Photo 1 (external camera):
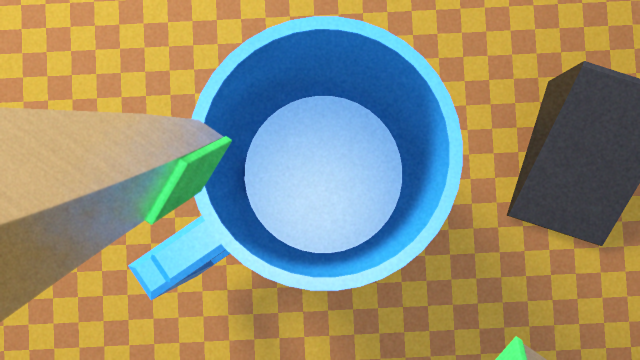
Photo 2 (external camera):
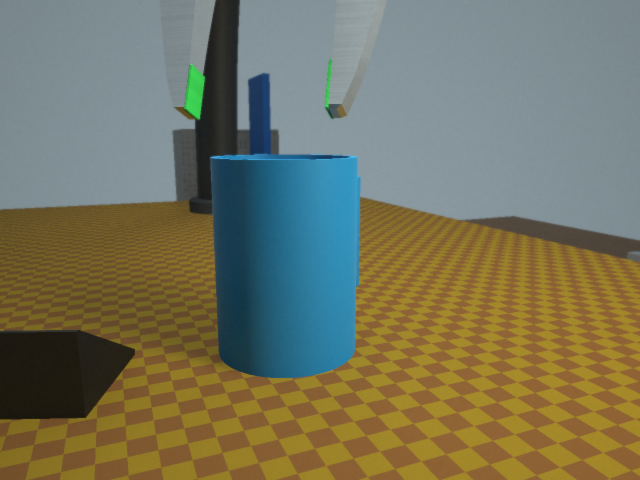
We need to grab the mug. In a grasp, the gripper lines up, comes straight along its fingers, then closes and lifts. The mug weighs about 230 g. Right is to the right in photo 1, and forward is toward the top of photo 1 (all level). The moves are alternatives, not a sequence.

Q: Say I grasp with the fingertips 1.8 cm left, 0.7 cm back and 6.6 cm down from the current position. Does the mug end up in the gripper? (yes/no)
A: yes

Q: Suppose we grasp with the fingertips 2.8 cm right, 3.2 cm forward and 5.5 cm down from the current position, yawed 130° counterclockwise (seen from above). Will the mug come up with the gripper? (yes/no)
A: no

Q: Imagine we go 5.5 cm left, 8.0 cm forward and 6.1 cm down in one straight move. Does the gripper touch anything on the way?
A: Yes.

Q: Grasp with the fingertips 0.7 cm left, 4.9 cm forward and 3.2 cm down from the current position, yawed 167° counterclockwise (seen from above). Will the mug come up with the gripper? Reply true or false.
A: false

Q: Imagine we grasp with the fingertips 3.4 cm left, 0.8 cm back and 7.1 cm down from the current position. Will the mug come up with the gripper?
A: Yes.

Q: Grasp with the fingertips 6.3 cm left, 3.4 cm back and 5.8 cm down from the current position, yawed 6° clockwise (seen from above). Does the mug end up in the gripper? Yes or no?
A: No

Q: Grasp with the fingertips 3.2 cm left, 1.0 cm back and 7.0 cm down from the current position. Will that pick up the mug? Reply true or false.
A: true
